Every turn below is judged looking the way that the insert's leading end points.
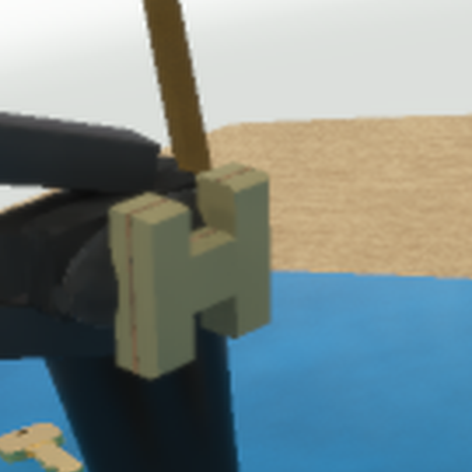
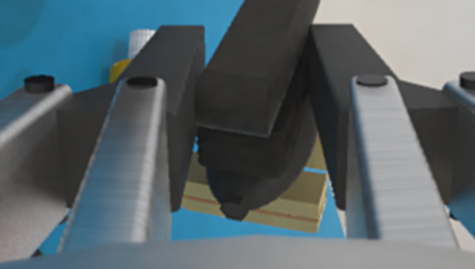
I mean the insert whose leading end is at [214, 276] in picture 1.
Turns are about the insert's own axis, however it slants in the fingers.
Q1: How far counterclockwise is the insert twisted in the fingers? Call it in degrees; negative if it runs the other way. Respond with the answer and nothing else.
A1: -16
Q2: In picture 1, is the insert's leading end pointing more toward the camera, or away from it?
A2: toward
